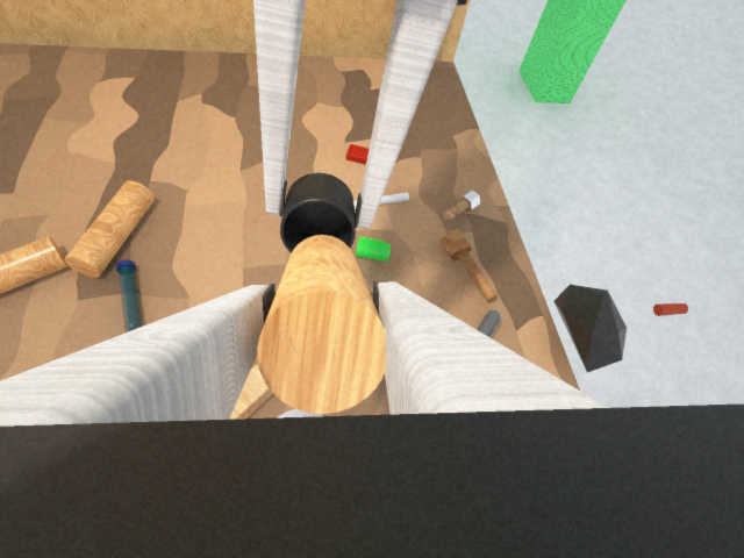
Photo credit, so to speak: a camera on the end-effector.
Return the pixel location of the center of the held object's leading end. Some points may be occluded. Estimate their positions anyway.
(322, 269)
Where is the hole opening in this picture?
(317, 233)
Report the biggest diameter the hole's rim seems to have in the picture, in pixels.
70 px
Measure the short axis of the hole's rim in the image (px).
59 px
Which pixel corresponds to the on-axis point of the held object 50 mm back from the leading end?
(323, 300)
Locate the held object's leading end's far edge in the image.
(320, 302)
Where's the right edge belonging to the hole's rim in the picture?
(352, 236)
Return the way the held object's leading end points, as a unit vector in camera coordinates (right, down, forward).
[-0.11, -0.22, 0.97]
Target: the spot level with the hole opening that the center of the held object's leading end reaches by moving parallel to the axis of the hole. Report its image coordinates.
(324, 236)
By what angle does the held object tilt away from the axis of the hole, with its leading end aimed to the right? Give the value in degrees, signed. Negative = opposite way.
-1
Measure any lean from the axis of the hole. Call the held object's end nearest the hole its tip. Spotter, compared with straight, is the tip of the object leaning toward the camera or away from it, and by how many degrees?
Away from the camera, 25°
